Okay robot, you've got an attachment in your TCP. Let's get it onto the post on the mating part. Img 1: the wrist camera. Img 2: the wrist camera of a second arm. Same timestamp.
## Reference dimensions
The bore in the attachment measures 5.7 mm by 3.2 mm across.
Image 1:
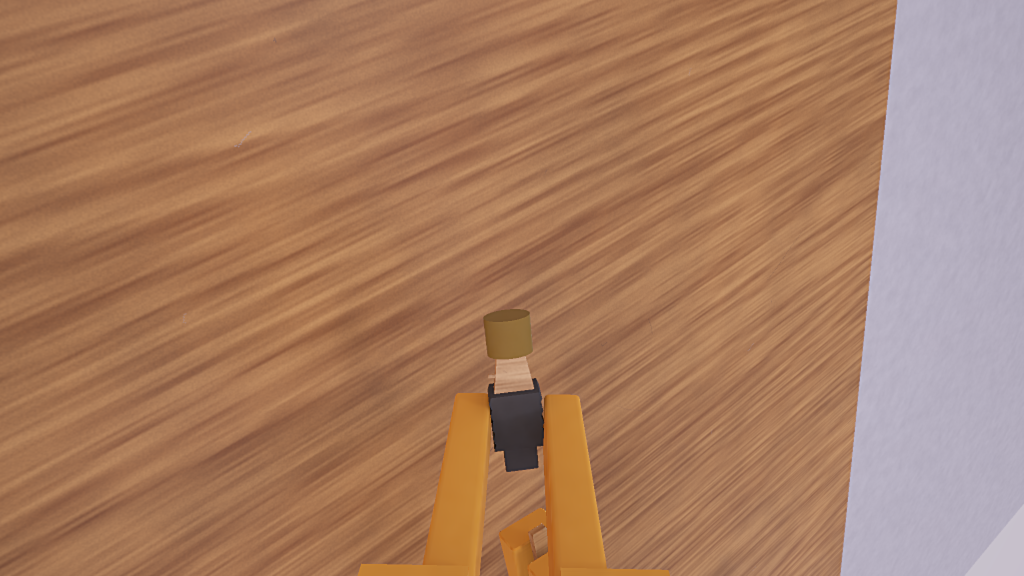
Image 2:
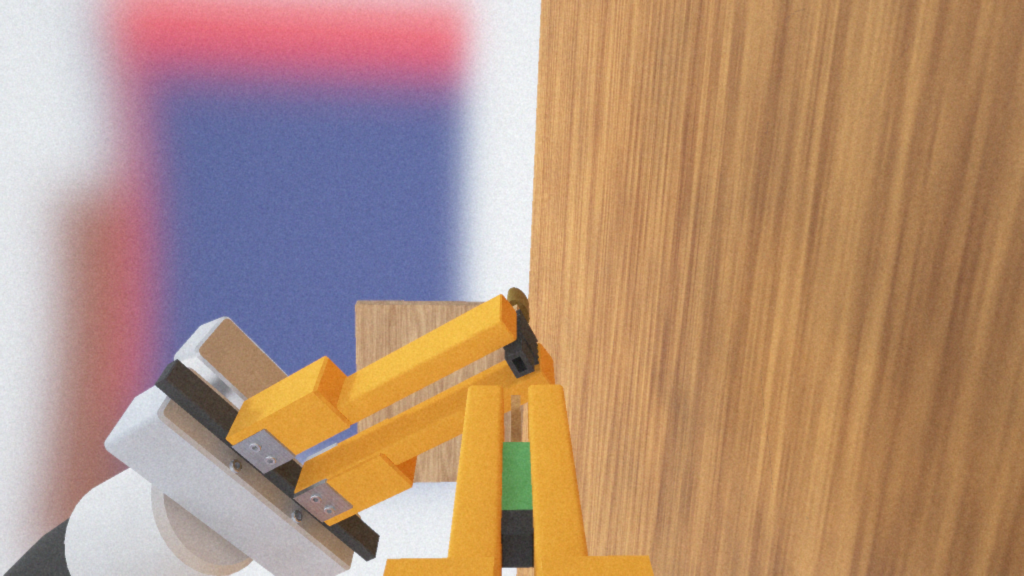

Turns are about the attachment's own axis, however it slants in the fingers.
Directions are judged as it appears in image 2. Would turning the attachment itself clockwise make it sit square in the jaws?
No
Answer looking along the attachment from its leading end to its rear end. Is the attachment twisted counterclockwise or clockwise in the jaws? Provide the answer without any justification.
Clockwise
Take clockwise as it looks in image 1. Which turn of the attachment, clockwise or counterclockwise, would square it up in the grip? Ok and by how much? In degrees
6° clockwise
